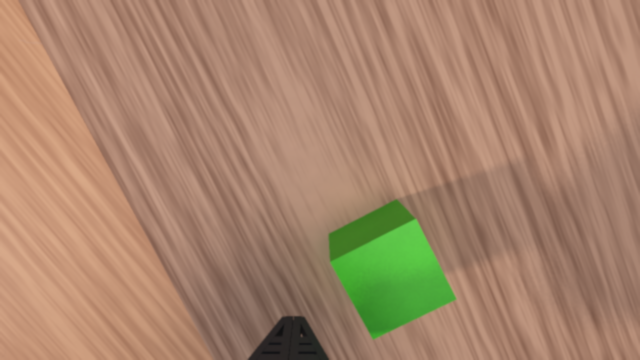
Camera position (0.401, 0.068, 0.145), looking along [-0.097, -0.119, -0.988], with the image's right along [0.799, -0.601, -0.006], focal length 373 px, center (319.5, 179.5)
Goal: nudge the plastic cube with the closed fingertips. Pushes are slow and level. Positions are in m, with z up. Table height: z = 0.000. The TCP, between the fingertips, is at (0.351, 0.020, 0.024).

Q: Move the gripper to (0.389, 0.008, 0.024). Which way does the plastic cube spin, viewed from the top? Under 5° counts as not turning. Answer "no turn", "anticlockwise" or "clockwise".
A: anticlockwise
